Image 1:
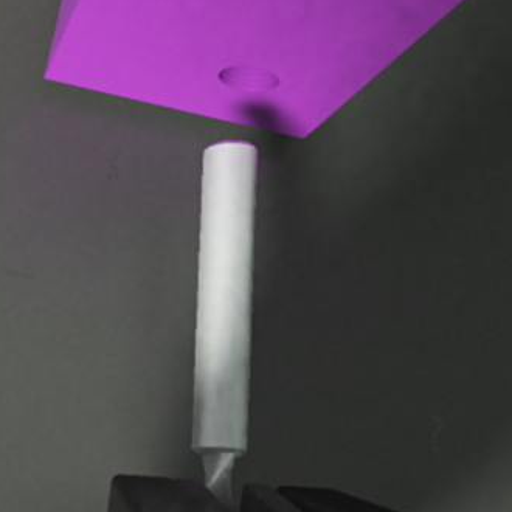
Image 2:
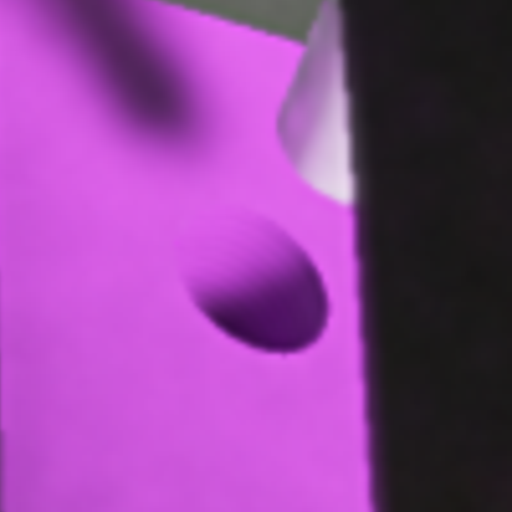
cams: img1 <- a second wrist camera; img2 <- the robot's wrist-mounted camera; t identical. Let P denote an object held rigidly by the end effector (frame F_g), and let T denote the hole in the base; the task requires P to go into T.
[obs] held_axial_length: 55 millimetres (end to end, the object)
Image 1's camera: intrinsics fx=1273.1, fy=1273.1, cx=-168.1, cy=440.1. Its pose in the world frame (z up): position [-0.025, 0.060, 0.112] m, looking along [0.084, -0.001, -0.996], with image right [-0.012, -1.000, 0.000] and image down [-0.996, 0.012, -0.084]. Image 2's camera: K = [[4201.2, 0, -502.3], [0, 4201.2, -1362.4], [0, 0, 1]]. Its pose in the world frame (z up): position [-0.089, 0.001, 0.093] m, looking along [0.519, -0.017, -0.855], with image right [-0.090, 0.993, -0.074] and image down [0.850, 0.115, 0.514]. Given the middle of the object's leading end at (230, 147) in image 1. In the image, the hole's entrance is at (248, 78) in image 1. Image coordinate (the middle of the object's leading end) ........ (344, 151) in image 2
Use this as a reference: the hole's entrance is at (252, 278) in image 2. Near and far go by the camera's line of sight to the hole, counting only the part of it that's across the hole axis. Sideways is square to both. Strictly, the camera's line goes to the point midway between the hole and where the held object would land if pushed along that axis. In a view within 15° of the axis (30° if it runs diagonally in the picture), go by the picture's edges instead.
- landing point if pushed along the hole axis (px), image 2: (258, 274)
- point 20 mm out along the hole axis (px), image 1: (196, 317)
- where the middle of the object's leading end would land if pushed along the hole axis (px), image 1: (245, 79)
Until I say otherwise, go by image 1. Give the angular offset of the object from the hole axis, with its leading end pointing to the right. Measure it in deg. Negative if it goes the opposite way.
-10
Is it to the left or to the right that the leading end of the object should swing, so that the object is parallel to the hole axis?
right
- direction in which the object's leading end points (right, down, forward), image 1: [0.07, -0.99, 0.10]
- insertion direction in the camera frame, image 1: [0.23, -0.97, 0.08]
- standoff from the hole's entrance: 5.8 mm
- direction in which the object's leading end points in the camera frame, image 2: [-0.17, 0.83, 0.53]
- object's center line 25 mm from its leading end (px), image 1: (218, 456)
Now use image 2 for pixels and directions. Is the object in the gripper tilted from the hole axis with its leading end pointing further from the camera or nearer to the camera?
further
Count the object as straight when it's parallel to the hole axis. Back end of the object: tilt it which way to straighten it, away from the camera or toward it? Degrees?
Away from the camera, 6°
